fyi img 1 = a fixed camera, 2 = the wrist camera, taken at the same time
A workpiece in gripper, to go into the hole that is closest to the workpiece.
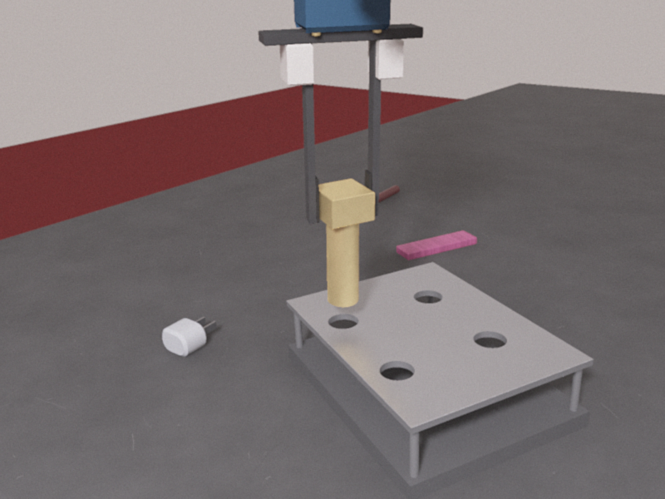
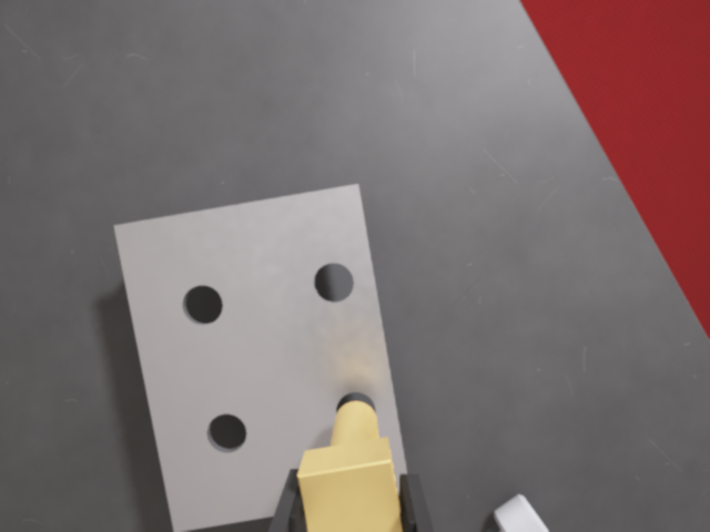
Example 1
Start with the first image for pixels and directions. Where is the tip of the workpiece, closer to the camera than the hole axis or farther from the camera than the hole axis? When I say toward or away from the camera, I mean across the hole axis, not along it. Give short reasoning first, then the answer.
The first image: tip at x=343, y=299, hole at x=343, y=321
The second image: tip at x=356, y=422, hole at x=355, y=411
Let g be the gap along the axis, d the offset away from the first image's camera, and s the offset to the right in the first image
s ≈ 0.5 mm
In the first image it looks 14.5 mm out along the axis: 0.87 g + 0.49 d = 14.5
In the second image it looks 4.9 mm out along the axis: 0.37 g + 0.89 d - 0.28 s = 4.9
Solving: g = 17.6 mm, d = -1.7 mm
Answer: Closer
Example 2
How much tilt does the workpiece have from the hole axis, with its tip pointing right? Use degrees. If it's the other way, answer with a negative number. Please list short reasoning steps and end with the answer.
Tip at x=343, y=299
50 mm back along its center line: x=342, y=230
If it were straight, that would be at x=340, y=229
The difference has a component of 2.5 px right
At about 1.58 px/mm, that's 2.5 / 1.58 = 1.6 mm
Its tail end leans asin(1.6 / 50) = 2° that way, so its tip points left
Answer: -2
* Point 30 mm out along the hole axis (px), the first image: x=341, y=281
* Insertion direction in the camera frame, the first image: [0.04, 0.92, 0.39]
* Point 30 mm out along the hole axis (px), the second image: x=356, y=437
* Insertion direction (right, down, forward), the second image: [0.00, -0.05, 1.00]
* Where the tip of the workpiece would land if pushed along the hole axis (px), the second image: x=355, y=408
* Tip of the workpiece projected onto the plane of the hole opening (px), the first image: x=344, y=322
